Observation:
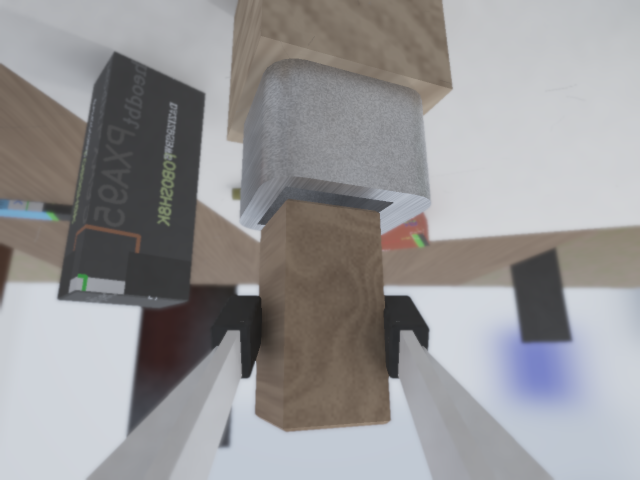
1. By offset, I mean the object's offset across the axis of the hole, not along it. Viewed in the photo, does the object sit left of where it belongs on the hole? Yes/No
Yes

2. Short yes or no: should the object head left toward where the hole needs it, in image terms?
No

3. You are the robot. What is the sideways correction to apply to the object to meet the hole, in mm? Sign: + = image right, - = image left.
+1.2 mm

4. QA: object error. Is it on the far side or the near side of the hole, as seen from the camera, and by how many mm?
Near side, 2.5 mm

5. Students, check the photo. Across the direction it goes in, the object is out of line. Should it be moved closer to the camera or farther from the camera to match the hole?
Farther

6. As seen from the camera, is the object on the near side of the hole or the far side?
near

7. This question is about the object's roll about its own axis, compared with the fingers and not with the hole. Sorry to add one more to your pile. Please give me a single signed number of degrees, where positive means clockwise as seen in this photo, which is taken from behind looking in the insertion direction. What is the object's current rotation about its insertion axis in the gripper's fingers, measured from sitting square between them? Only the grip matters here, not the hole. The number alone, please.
22

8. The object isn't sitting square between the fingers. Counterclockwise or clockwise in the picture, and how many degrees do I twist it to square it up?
Counterclockwise, 22°

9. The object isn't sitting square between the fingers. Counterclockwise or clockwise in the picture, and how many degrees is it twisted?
Clockwise, 22°
